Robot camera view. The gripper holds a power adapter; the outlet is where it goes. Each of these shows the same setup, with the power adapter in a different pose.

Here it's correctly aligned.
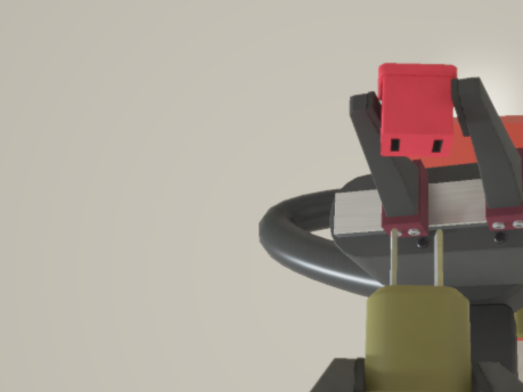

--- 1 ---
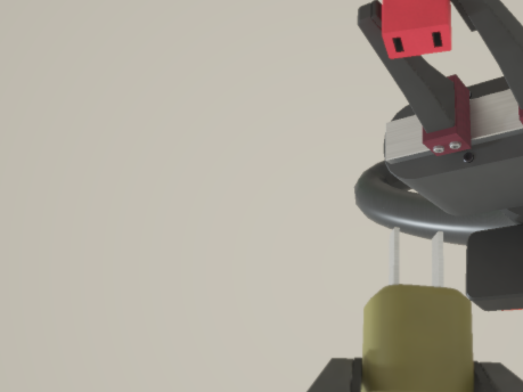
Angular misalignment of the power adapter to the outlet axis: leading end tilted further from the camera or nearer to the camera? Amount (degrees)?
Further, 2°
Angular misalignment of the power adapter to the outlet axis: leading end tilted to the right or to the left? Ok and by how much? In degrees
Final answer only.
0°
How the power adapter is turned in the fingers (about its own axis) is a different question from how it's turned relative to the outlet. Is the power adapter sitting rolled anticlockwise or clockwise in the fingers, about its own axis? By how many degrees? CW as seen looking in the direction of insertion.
Clockwise, 11°
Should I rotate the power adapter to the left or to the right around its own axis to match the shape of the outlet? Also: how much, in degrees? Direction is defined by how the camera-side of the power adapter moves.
Left, 24°
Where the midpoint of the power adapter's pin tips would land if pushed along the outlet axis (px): (415, 35)
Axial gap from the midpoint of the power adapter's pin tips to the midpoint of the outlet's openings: 6.65 cm

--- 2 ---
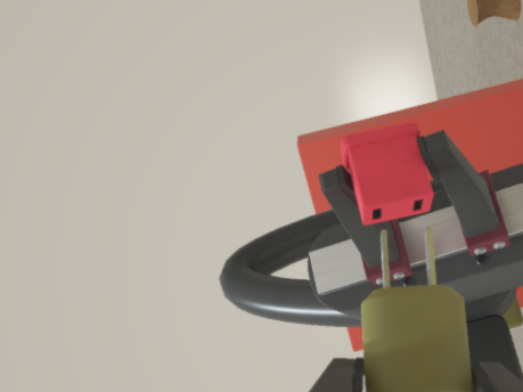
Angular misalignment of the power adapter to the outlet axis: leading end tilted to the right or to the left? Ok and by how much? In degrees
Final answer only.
Right, 11°
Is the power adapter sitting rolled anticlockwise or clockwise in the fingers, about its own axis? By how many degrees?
0°
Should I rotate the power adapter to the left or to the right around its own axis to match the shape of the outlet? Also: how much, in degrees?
0°
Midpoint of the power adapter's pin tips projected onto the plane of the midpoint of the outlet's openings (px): (397, 202)
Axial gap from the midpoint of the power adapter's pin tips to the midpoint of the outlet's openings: 0.96 cm

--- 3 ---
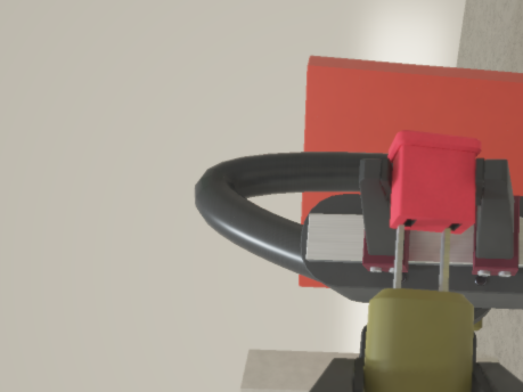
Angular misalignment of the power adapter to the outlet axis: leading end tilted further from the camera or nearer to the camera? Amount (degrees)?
Nearer, 1°
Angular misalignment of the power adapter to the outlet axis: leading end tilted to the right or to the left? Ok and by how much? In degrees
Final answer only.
Right, 1°
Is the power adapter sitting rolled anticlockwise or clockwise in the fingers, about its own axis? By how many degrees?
Clockwise, 3°
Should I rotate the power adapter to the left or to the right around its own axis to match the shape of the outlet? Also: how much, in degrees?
Right, 6°
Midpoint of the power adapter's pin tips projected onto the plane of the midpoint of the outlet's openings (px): (423, 225)
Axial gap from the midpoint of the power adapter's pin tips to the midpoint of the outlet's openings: 0.09 cm

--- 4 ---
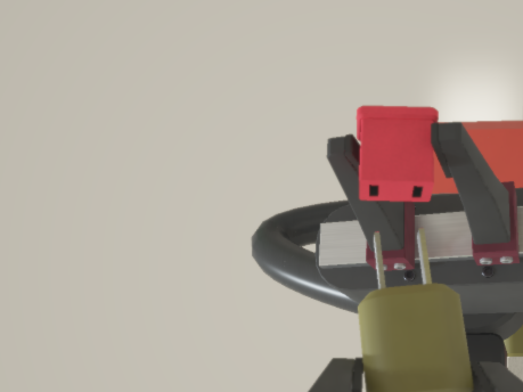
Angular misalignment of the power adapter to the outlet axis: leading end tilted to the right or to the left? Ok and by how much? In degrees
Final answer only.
Left, 7°
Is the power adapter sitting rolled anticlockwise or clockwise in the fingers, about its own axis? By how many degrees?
0°
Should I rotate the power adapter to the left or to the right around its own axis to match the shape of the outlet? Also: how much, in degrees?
0°
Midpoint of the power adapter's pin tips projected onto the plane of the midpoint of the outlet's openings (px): (398, 193)
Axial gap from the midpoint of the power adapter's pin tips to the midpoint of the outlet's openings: 1.25 cm

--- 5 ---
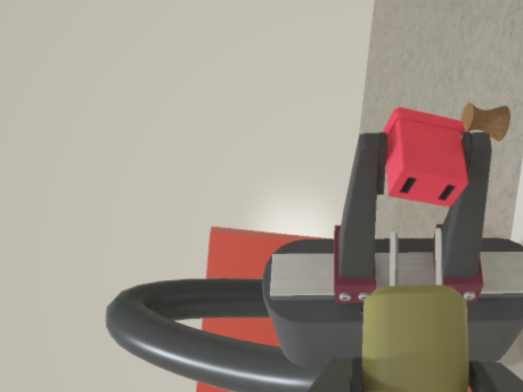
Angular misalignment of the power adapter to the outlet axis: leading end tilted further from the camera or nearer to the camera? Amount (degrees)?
Nearer, 11°
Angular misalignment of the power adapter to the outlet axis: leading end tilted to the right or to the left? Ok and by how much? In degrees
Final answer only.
Right, 5°
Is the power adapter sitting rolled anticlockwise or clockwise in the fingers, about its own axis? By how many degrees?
Anticlockwise, 11°
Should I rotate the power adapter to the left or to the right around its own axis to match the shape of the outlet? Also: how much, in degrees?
Right, 29°
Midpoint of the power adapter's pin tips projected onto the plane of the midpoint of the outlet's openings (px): (412, 189)
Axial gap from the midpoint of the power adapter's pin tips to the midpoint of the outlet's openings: 1.56 cm
